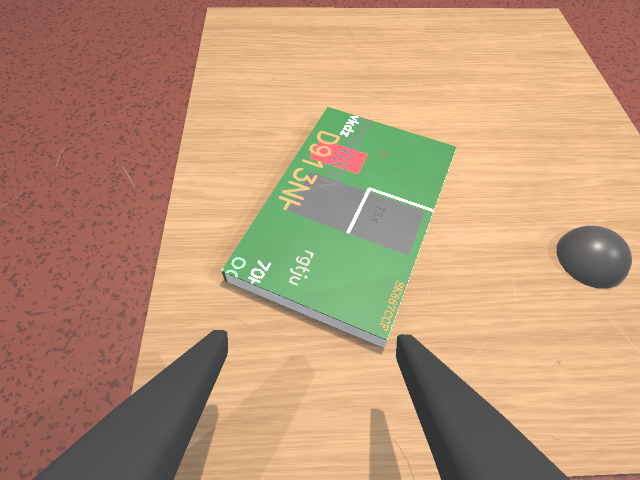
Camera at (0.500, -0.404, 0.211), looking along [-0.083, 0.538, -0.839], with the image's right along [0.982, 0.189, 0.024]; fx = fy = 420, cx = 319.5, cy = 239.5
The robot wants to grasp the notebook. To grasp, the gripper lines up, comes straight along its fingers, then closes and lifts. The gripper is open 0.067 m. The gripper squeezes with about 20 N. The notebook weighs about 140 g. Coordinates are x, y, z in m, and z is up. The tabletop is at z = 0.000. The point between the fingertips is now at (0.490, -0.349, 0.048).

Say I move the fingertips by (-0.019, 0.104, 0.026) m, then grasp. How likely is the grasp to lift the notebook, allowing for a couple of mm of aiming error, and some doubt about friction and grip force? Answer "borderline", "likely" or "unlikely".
unlikely

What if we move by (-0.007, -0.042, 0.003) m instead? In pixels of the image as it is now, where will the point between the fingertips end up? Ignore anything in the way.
(268, 456)

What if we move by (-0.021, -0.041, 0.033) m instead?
(212, 430)
